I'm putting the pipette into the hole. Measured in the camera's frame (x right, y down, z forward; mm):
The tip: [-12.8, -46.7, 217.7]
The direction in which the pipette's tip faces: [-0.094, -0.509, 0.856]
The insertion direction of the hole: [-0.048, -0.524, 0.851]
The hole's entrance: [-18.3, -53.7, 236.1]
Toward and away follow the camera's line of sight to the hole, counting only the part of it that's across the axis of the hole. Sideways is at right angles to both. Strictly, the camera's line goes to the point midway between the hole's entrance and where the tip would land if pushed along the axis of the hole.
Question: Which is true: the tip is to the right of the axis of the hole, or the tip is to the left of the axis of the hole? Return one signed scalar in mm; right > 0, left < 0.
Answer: 4

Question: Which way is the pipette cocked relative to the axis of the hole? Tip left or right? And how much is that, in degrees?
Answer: left, 3 degrees

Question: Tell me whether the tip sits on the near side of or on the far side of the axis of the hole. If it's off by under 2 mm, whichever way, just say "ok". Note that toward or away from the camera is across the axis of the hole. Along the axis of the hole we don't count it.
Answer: near side

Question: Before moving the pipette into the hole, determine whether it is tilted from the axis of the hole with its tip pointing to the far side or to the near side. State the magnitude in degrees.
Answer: far side, 1 degree
